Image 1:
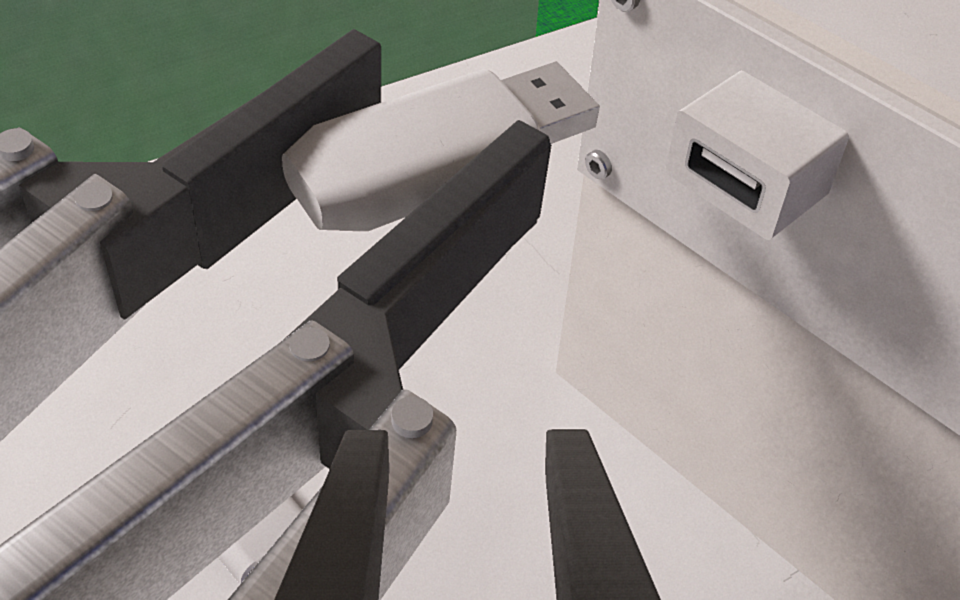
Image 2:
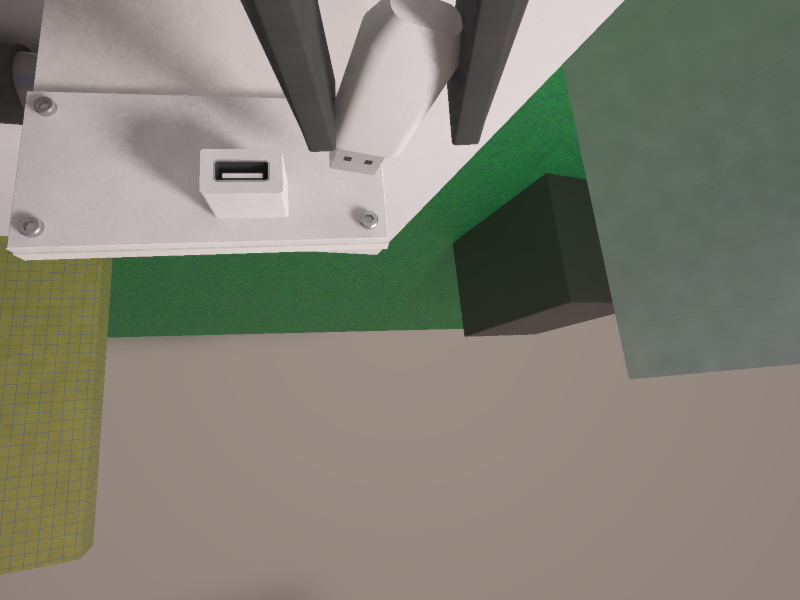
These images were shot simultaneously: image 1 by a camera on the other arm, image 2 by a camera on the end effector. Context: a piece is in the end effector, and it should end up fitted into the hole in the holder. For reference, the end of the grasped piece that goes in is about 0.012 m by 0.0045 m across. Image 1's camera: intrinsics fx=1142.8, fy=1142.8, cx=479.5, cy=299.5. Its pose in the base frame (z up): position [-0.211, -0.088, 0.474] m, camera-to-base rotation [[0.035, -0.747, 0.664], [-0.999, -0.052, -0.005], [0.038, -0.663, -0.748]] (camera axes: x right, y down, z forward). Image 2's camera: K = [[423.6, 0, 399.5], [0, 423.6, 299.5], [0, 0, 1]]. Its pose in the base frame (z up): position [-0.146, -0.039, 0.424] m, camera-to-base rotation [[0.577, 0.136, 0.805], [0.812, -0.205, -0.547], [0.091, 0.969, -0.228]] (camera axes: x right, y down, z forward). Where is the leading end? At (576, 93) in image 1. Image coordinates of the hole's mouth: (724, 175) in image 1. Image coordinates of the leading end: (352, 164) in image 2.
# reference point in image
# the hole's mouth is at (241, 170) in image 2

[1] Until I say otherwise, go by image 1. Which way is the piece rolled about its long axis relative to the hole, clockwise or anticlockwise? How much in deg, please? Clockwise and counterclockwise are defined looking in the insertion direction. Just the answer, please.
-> clockwise, 3°

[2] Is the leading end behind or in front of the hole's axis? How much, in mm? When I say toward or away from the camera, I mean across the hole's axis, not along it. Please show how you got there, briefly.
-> Image 1: leading end at (576, 93), hole at (724, 175)
Image 2: leading end at (352, 164), hole at (241, 170)
Let g be the gap along the axis, d the offset away from image 1's camera, and s the offset downward in image 1
s ≈ -22.2 mm
In image 1 it looks 10.6 mm out along the axis: 0.74 g + 0.67 d + 0.06 s = 10.6
In image 2 it looks 26.5 mm across the axis (right is positive): 0.79 d - 0.61 s = 26.5
Solving: g = 1.3 mm, d = 16.4 mm
Answer: behind, 16.4 mm

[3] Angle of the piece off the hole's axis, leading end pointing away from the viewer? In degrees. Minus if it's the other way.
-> -7

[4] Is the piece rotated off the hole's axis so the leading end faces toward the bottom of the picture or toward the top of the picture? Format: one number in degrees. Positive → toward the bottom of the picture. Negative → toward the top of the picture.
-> 10
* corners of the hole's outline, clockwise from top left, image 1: (693, 139), (763, 184), (755, 211), (686, 166)
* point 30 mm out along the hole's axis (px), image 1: (581, 277)
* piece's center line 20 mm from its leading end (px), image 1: (465, 133)
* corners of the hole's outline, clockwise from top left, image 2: (215, 161), (267, 161), (268, 180), (215, 180)
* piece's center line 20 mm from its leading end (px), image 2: (375, 116)
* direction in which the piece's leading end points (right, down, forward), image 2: [-0.36, 0.24, 0.90]
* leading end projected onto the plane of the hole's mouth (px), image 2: (351, 167)
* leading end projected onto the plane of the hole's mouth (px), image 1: (582, 89)
